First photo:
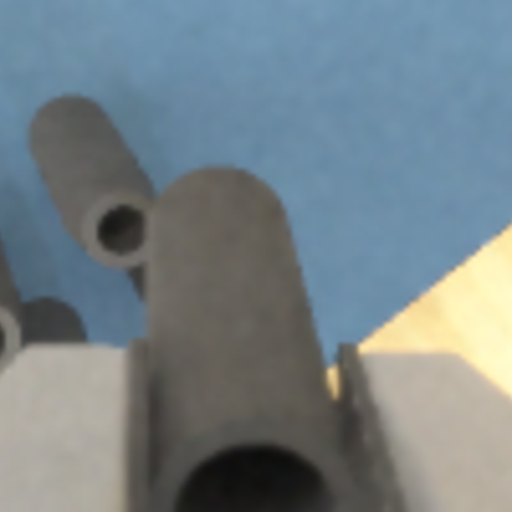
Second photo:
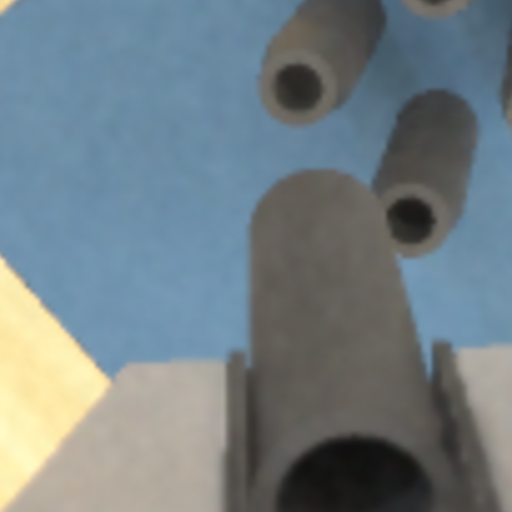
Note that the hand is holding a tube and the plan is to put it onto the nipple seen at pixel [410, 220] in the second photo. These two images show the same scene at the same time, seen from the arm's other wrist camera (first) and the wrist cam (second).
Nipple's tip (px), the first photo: [122, 230]
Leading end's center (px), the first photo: [217, 234]
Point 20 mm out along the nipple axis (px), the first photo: [170, 317]
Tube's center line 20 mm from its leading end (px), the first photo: [229, 324]
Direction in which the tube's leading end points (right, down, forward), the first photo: [-0.06, -0.24, 0.97]
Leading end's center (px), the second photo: [318, 235]
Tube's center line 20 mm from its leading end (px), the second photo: [330, 321]
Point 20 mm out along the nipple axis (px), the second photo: [385, 306]
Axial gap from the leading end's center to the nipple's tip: 3 mm
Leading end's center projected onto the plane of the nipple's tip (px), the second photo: [323, 224]
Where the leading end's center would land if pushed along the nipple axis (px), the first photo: [210, 223]
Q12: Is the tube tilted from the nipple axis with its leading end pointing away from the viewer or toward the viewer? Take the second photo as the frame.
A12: Away
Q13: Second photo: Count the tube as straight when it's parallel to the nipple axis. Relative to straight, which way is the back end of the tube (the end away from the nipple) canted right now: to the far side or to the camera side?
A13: Camera side
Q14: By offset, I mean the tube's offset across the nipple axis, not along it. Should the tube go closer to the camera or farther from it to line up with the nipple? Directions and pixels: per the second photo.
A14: Closer
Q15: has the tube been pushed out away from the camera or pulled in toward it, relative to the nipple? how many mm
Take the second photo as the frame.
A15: pushed out away from the camera, 3 mm
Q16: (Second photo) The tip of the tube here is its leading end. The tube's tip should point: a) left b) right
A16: b
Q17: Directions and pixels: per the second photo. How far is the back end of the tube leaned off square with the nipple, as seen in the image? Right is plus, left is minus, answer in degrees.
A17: 9°
